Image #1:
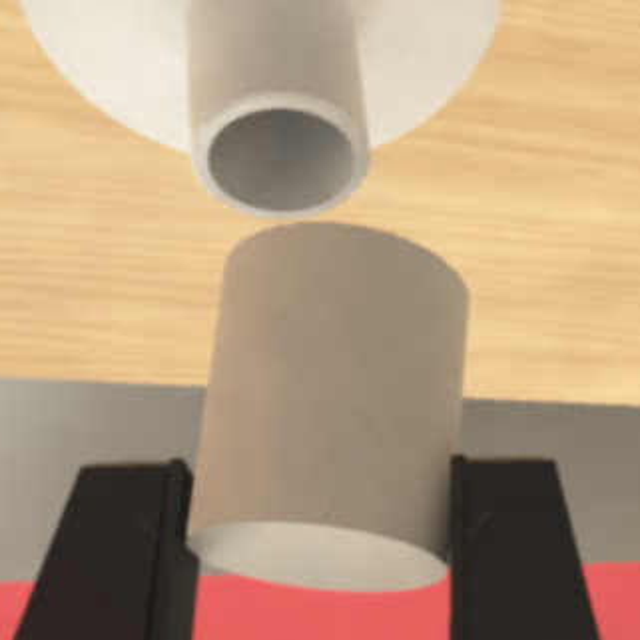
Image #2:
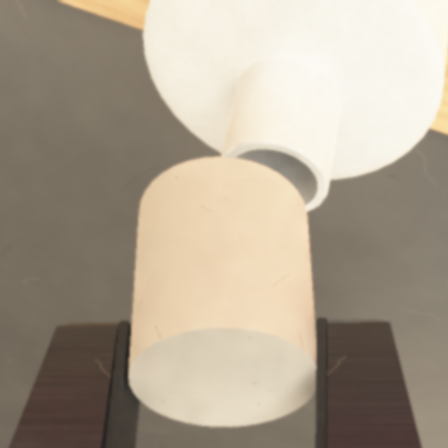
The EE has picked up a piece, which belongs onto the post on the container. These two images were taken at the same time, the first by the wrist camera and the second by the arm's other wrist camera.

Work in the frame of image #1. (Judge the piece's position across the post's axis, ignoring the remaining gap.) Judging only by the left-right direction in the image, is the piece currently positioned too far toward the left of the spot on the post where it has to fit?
No
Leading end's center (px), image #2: [224, 219]
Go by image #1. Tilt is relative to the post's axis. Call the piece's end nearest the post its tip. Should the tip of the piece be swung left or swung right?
It should be swung left.
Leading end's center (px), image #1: [348, 287]
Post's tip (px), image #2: [273, 181]
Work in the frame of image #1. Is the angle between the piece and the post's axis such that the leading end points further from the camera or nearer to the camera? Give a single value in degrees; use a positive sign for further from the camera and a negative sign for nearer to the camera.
-7
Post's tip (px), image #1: [282, 163]
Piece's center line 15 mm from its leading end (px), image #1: [327, 482]
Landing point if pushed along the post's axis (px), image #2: [238, 156]
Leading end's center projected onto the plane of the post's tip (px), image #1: [338, 191]
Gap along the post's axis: 8.6 mm
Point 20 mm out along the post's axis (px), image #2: [243, 331]
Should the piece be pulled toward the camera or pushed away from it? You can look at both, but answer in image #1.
pulled
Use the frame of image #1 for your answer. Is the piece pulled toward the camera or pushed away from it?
pushed
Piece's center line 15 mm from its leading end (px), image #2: [225, 333]
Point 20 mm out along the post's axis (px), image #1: [303, 406]
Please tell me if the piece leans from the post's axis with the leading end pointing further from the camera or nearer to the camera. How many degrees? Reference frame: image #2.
Further, 9°
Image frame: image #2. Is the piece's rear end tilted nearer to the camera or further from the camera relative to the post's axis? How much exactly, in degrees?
Nearer, 9°
